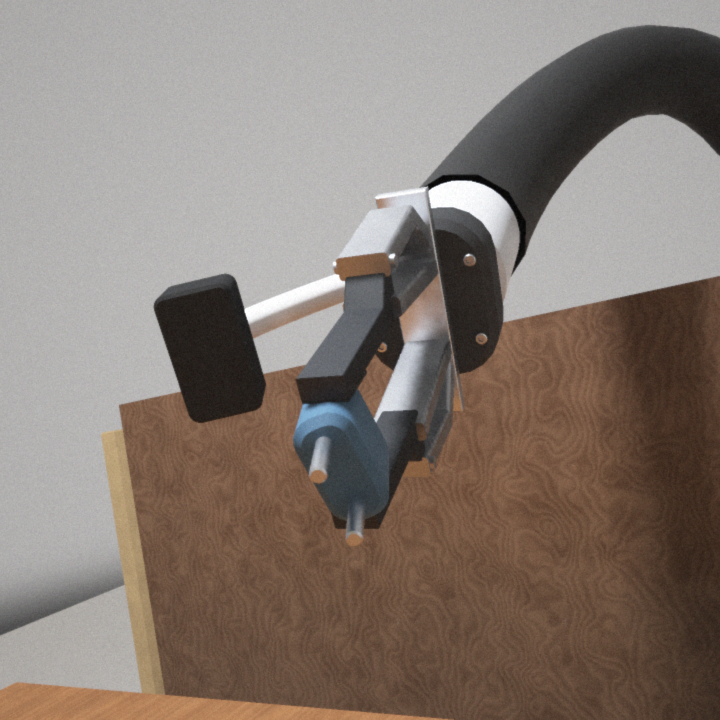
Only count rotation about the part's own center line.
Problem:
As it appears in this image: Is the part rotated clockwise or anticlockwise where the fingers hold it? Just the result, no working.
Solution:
anticlockwise

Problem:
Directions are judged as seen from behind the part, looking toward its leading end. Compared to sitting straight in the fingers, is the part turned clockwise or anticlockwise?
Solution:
clockwise
